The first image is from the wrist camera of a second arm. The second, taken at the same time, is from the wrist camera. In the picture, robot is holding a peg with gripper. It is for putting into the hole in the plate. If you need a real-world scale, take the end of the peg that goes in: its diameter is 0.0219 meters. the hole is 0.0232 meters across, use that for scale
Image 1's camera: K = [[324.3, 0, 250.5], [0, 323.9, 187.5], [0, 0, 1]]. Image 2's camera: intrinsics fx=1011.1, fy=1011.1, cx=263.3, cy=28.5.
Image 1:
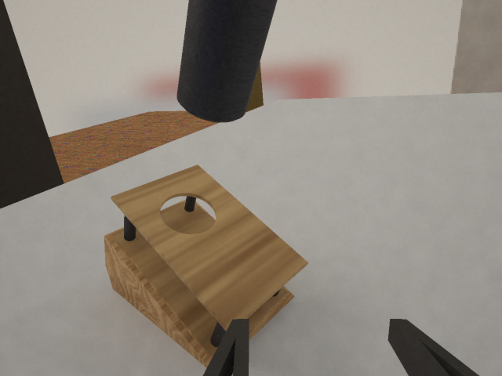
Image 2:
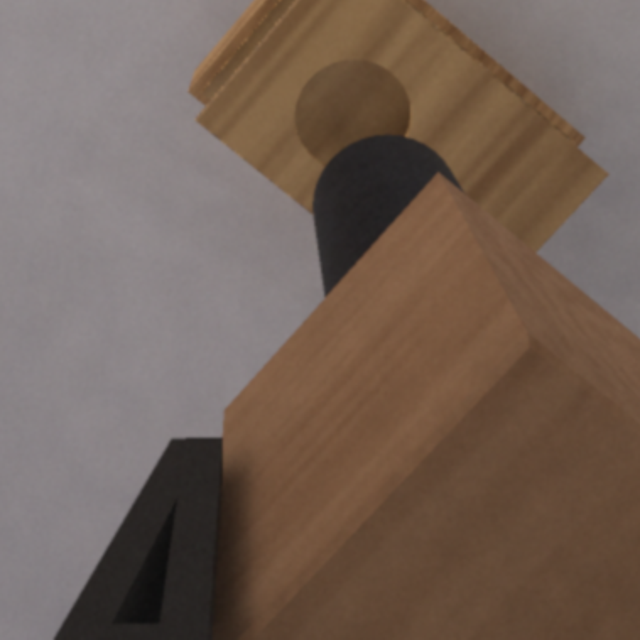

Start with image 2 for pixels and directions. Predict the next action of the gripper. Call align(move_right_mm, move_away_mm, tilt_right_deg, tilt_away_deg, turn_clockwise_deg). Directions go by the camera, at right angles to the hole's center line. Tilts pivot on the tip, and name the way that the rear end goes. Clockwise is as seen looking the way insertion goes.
align(-0.4, -0.3, 0, 0, 0)

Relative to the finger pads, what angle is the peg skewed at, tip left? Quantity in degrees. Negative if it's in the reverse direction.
0
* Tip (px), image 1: (211,105)
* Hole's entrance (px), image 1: (188,212)
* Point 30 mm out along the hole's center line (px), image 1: (200,154)
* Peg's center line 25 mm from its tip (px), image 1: (228,22)
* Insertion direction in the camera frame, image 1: [-0.26, 0.73, 0.63]
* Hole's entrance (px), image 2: (353,116)
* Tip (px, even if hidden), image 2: (385,202)
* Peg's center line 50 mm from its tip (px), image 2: (445,372)
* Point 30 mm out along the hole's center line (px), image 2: (368,162)
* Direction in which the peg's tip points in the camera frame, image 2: [0.00, -0.17, 0.99]
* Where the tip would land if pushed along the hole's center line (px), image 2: (355,117)
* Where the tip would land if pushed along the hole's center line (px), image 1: (189,212)
